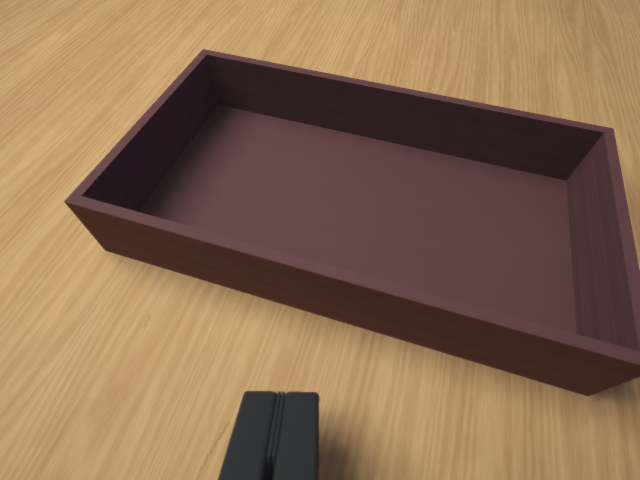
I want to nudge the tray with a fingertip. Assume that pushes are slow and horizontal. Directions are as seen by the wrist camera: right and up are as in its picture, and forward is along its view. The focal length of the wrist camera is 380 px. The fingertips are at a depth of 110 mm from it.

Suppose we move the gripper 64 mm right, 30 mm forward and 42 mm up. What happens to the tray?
It slides, and turns counterclockwise by about 20° (seen from above).

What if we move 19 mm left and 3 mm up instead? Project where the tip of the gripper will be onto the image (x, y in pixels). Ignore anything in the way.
(217, 405)
